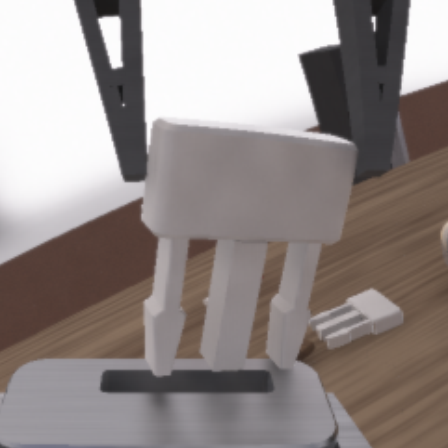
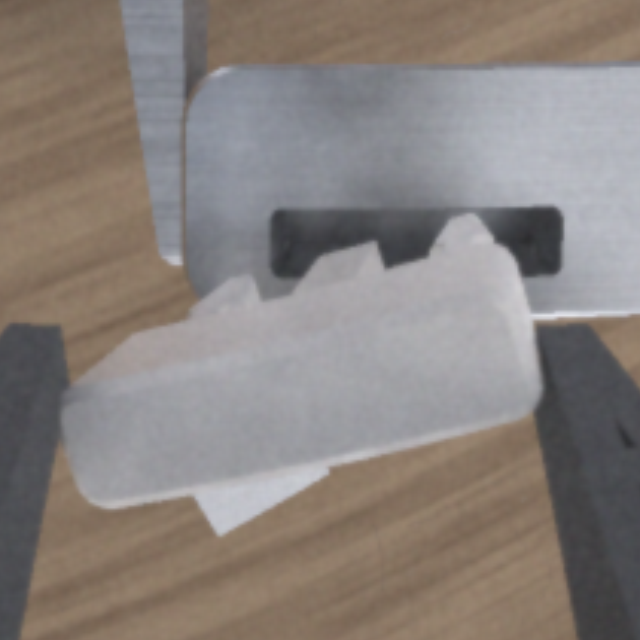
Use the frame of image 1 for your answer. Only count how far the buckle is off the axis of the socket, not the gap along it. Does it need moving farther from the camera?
No.
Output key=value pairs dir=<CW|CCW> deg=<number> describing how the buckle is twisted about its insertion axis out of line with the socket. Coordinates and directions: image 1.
dir=CCW deg=17
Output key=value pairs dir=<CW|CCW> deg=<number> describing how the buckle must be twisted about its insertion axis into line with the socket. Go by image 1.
dir=CW deg=17
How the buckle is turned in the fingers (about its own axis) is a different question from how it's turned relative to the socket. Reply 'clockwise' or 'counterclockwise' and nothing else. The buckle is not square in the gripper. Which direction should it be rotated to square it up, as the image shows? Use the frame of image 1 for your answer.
clockwise
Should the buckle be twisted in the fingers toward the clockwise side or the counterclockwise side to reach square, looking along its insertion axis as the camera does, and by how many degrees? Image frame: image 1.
the clockwise side, 17 degrees
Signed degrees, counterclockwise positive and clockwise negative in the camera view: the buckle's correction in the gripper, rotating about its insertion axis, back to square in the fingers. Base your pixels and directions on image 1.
-17°
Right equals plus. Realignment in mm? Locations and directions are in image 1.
-6.4 mm
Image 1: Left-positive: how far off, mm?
-6.4 mm
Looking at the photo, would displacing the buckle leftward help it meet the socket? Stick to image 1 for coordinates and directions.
Yes
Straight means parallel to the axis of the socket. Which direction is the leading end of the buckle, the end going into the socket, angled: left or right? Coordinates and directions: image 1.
left
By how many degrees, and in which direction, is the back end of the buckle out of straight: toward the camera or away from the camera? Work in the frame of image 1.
3°, away from the camera
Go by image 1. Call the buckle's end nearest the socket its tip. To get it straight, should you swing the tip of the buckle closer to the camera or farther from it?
farther
